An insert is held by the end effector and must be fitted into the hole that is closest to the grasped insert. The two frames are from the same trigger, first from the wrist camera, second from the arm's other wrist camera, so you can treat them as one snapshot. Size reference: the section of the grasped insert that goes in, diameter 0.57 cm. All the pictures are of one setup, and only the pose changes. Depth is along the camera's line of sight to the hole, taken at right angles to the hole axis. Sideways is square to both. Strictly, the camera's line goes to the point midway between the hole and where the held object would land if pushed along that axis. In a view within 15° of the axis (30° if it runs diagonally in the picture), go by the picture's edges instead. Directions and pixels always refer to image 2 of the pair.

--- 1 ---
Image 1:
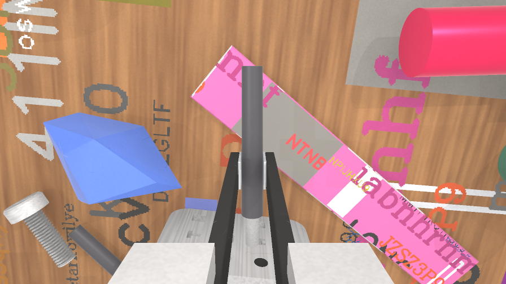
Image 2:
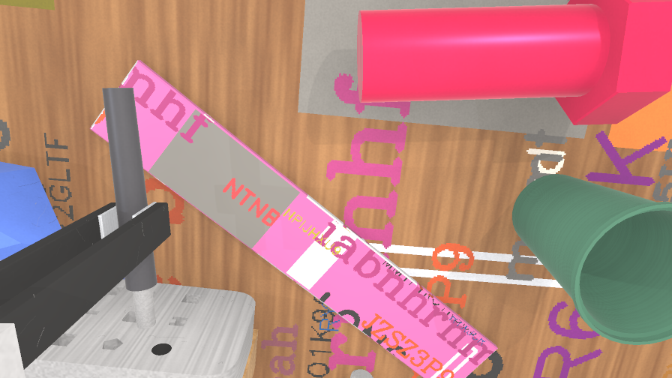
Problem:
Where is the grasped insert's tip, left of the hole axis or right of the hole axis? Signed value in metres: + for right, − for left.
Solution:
-0.0047
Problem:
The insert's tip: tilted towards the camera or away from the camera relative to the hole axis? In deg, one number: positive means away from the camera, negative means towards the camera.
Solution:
-4
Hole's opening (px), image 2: [161, 349]

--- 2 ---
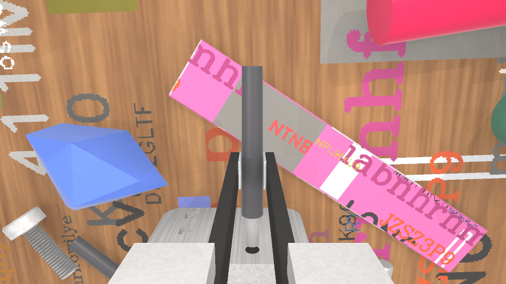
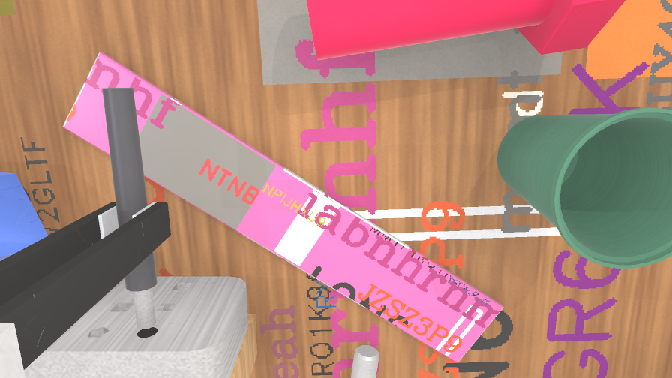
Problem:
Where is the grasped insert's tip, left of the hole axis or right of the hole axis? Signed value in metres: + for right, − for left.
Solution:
0.0000
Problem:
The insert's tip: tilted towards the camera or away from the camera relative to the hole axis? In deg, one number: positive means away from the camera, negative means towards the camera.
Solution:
0
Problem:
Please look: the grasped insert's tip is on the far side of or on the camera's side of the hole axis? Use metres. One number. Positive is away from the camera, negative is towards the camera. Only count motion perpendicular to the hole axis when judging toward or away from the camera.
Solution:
0.0000
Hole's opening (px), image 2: [147, 332]

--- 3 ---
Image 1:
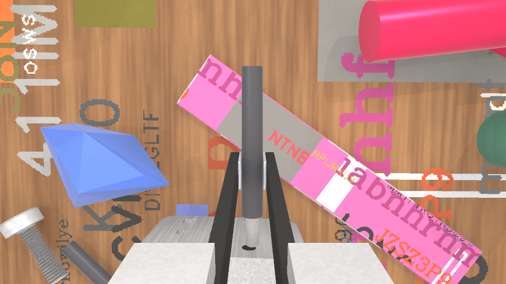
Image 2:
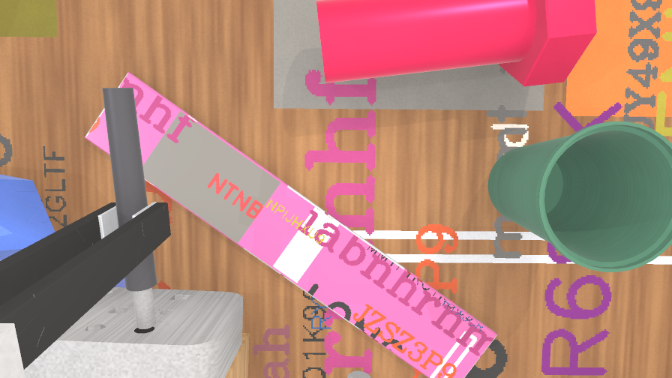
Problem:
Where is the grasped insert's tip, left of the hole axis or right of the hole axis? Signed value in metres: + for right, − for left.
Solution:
0.0006
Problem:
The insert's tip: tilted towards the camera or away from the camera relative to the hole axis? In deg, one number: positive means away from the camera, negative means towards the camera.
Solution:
8
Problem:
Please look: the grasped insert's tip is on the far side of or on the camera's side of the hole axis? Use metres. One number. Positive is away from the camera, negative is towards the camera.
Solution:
-0.0020
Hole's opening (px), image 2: [144, 329]

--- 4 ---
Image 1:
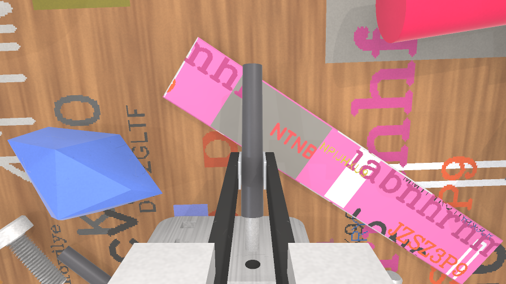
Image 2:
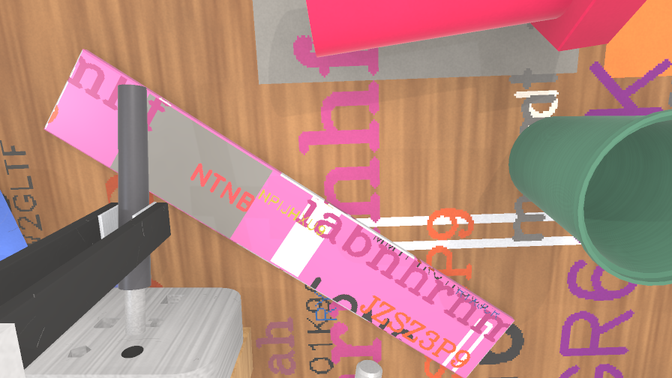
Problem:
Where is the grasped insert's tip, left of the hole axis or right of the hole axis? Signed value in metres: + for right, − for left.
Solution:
0.0015
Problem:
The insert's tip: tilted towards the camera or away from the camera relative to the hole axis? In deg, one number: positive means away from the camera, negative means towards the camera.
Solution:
-11
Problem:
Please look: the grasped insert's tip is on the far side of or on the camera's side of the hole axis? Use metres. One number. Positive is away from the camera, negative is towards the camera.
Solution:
0.0032
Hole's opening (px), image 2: [132, 351]

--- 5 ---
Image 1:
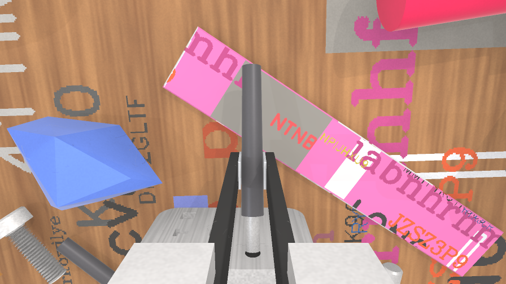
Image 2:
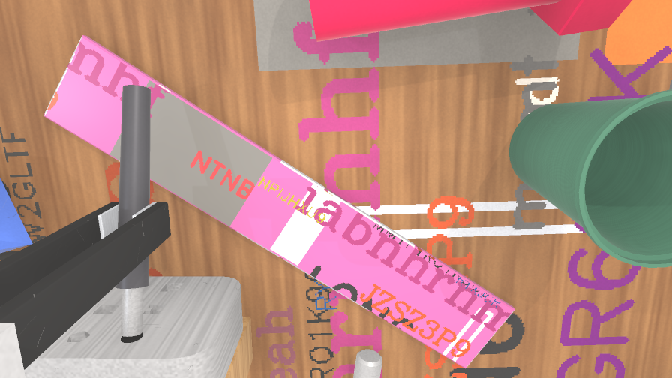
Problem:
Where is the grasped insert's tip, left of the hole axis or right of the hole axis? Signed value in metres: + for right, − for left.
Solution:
0.0000
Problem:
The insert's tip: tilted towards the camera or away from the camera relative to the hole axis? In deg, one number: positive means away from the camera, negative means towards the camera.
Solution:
-15
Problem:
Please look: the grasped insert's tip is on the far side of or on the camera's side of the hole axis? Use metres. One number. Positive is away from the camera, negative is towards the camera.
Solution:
0.0000
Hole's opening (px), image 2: [132, 336]
